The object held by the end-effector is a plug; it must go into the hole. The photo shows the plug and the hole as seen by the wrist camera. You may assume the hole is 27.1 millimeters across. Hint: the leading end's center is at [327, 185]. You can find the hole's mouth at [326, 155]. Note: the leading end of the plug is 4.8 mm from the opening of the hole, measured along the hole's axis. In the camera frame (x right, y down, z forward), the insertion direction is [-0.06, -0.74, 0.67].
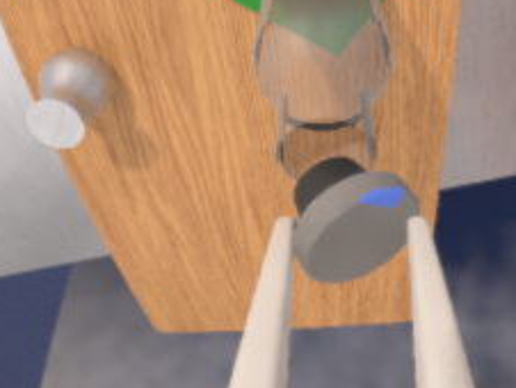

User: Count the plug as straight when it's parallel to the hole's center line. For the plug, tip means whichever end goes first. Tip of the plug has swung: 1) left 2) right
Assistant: 1
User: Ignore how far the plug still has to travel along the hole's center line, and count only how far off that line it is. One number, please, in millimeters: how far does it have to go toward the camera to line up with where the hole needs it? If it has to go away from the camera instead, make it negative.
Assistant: +7.5 mm
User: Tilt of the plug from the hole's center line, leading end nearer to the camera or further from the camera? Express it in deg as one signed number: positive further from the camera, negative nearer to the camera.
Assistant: -2
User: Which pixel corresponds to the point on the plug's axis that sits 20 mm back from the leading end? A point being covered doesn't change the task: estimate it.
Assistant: [360, 233]
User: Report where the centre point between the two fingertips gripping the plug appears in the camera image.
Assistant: [351, 222]
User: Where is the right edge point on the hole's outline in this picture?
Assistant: [372, 153]
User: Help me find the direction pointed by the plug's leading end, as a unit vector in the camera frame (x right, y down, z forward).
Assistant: [-0.47, -0.68, 0.57]
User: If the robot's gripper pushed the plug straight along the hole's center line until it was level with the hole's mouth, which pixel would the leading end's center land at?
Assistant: [326, 174]
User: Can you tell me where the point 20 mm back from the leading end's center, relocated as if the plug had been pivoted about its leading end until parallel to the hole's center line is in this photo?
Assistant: [329, 238]
